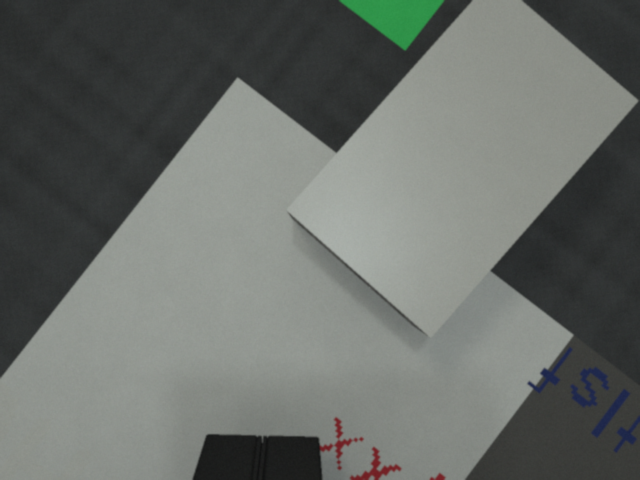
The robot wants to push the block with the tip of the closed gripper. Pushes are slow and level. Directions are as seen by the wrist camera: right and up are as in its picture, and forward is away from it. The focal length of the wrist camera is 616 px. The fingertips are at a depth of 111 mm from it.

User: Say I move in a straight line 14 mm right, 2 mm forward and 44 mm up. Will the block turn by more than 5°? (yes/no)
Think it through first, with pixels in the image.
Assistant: The push goes from [264, 471] to [341, 227].
In the image, it goes mostly up.
The center of mass is at [450, 164]. Projected to the push's height, it's at [447, 167].
The push's line passes left of the center of mass.
Pushing up, left of the center of mass, turns it clockwise.
Answer: yes

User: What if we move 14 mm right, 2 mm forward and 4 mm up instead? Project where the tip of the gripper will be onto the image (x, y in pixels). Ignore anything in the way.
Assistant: [343, 446]
